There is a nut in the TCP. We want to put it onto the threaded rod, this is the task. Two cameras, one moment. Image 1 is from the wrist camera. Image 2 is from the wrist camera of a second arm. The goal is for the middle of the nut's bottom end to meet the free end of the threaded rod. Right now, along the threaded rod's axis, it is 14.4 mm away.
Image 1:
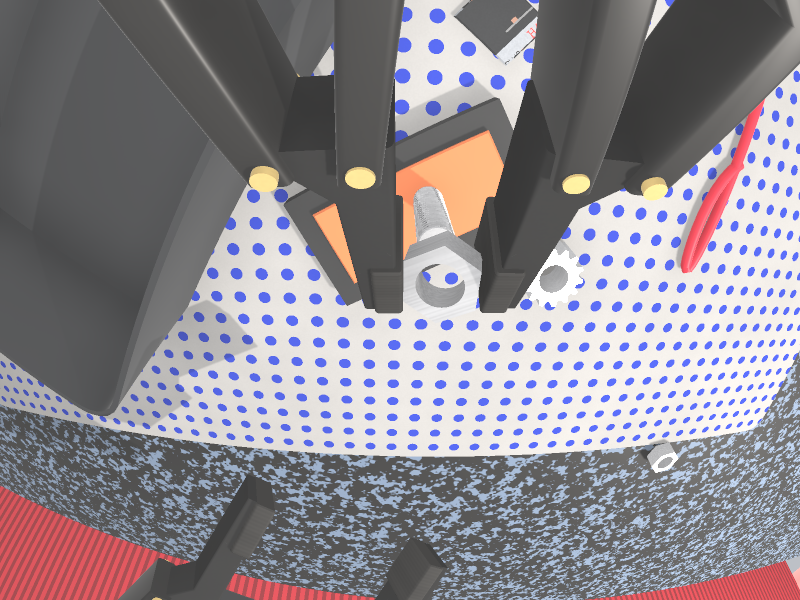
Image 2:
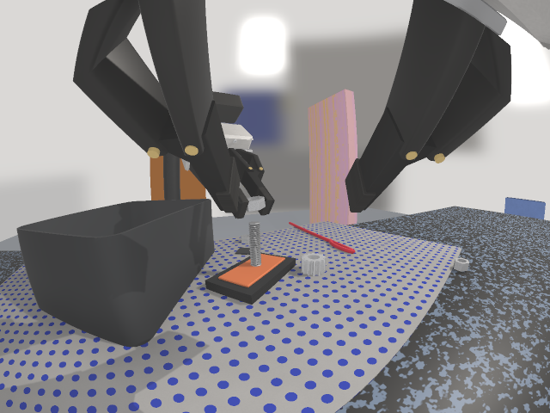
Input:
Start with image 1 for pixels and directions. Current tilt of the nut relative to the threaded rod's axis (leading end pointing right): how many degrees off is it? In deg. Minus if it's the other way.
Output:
10.6
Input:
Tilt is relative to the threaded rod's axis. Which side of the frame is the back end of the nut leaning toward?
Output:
Left
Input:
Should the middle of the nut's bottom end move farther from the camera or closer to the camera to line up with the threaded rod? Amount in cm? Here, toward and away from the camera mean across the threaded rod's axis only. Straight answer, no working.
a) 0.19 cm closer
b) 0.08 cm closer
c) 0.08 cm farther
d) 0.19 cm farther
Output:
b
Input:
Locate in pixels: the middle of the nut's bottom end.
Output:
[444, 268]
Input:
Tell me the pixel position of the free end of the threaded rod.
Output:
[437, 245]
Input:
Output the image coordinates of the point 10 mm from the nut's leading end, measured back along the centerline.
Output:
[440, 286]
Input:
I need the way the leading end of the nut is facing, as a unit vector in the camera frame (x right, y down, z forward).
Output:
[0.18, -0.51, 0.84]
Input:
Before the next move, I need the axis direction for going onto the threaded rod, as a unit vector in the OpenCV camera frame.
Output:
[0.00, -0.49, 0.87]
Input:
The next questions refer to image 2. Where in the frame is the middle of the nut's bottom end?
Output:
[254, 208]
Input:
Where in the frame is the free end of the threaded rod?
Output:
[254, 222]
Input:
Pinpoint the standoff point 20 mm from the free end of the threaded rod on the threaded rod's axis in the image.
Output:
[253, 202]
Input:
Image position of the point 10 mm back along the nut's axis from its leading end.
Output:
[253, 198]
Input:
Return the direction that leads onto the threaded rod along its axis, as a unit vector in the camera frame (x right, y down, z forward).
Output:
[0.02, 0.99, 0.13]
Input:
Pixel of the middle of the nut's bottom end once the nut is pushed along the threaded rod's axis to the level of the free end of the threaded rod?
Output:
[255, 222]
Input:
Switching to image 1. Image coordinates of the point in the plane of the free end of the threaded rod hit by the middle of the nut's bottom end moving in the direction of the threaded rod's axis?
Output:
[439, 247]
